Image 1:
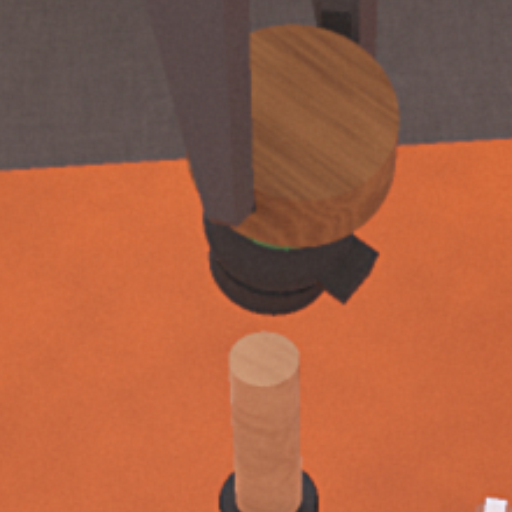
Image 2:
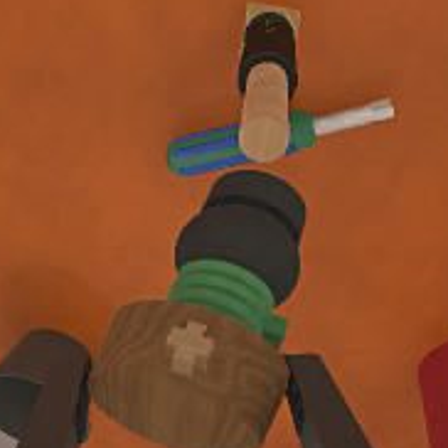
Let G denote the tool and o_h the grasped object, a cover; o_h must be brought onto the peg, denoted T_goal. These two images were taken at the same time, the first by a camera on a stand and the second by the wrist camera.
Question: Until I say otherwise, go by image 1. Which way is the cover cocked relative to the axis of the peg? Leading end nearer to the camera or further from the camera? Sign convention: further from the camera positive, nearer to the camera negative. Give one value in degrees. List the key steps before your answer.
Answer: If it were straight, the cover would be seen about 43° from end-on
It's seen about 26° from end-on
Its rear end leans 43 - 26 = 17° nearer to the camera, so its leading end points further from the camera
So: +17

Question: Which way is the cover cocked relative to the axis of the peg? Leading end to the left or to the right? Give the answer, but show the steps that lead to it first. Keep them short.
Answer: Leading end at (271, 259)
50 mm back along its center line: (296, 126)
If it were straight, that would be at (265, 56)
The difference has a component of 28.4 px to the right
At about 6.07 px/mm, that's 28.4 / 6.07 = 4.7 mm
Its rear end leans asin(4.7 / 50) = 5° that way, so its leading end points to the left
So: Left

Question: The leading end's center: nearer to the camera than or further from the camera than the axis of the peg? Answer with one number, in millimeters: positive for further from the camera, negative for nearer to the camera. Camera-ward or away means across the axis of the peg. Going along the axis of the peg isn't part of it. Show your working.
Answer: Image 1: leading end at (271, 259), peg at (264, 358)
Image 2: leading end at (257, 206), peg at (263, 140)
Let g be the gap along the axis, d the offset away from image 1's camera, and s the offset to the right in image 1
s ≈ 1.9 mm
In image 1 it looks 18.3 mm out along the axis: 0.64 g + 0.77 d = 18.3
In image 2 it looks 15.4 mm out along the axis: 0.44 g - 0.46 d + 0.77 s = 15.4
Solving: g = 30.2 mm, d = -1.4 mm
So: -1.4
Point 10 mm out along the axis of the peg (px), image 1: (263, 325)
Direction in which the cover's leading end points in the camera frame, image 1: [-0.16, 0.39, 0.91]
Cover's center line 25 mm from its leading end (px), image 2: (225, 291)
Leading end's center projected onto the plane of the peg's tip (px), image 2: (262, 147)
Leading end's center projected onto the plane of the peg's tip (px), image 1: (273, 363)

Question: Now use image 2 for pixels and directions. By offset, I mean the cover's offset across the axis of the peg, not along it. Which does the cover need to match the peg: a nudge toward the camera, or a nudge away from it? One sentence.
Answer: It needs a nudge toward the camera.

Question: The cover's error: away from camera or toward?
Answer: Away from the camera.
